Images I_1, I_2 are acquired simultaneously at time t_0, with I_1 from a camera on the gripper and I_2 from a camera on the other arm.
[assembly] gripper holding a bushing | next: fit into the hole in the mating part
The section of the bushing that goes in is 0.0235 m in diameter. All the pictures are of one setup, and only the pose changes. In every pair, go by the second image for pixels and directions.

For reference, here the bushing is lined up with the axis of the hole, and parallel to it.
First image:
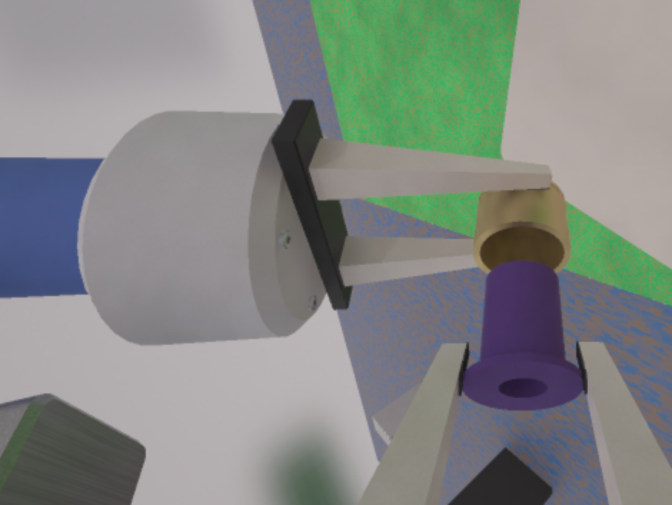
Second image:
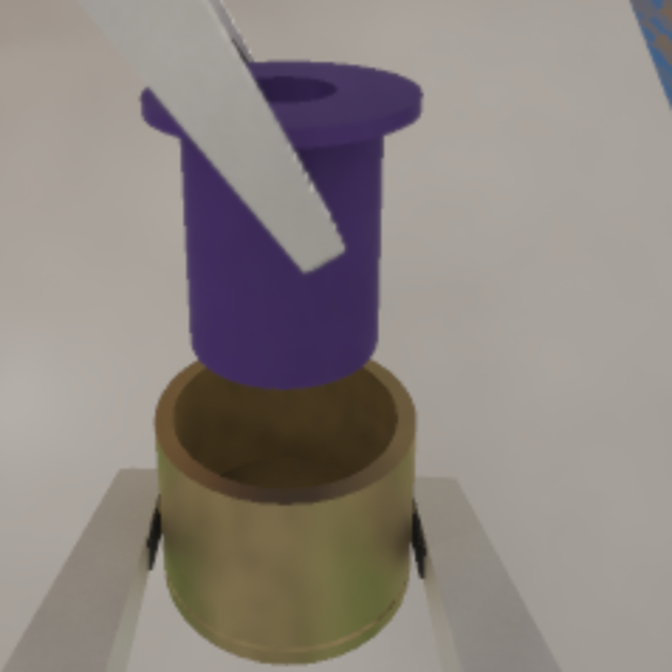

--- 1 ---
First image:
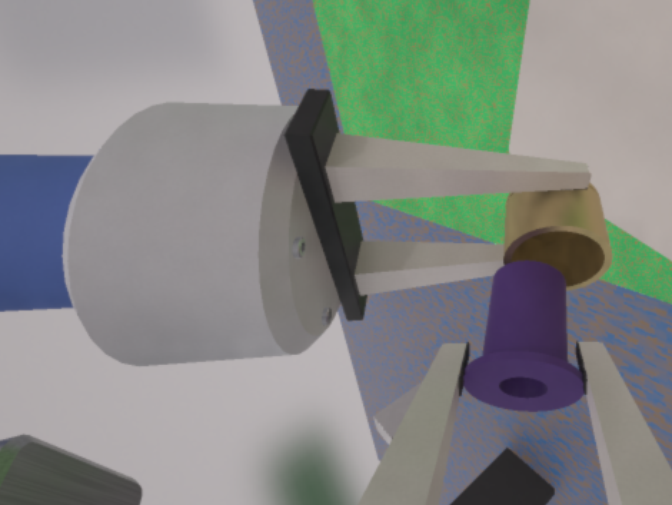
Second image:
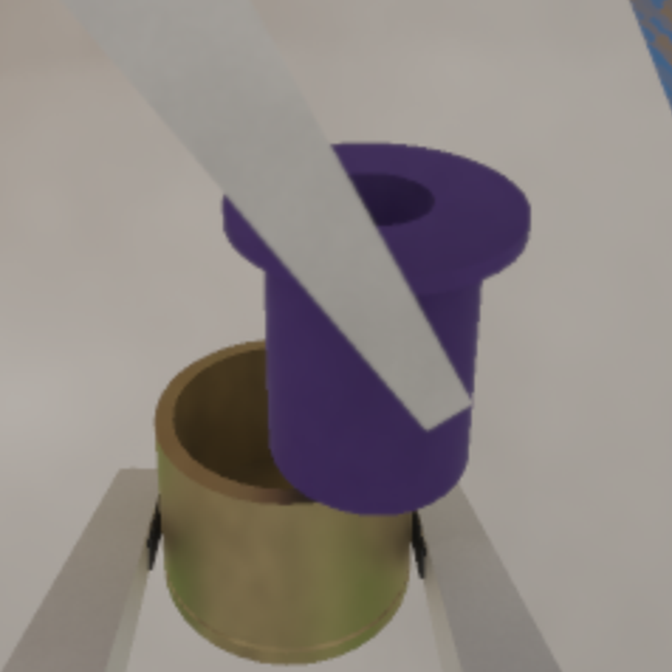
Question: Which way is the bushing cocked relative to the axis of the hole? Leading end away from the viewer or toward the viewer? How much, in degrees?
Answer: 4° away
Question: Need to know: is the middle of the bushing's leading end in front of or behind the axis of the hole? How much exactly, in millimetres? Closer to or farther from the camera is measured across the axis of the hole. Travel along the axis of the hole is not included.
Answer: 7.2 mm in front
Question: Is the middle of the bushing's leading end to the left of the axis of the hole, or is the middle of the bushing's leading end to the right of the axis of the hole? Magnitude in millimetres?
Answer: 10.3 mm right
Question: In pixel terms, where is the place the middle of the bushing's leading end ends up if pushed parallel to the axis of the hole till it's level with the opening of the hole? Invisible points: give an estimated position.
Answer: (367, 448)

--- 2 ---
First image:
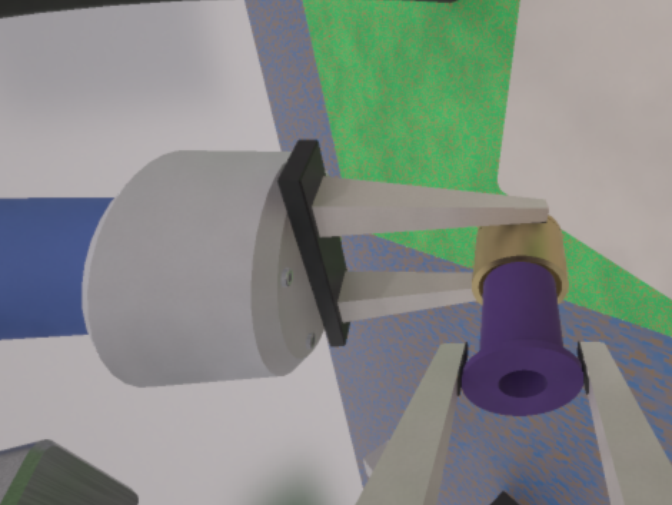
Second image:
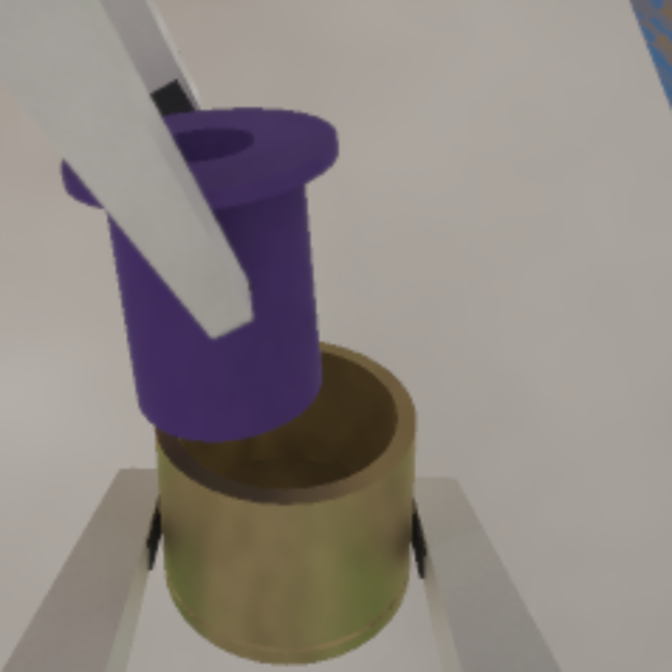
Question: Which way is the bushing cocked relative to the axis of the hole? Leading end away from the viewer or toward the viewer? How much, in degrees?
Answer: 1° toward
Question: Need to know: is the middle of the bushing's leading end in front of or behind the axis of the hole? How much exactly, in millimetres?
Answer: 0.8 mm in front
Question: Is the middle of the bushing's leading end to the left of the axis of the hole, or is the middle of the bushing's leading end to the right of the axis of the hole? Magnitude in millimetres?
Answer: 7.0 mm left
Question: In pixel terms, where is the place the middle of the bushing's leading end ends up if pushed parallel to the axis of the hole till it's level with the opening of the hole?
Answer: (230, 413)
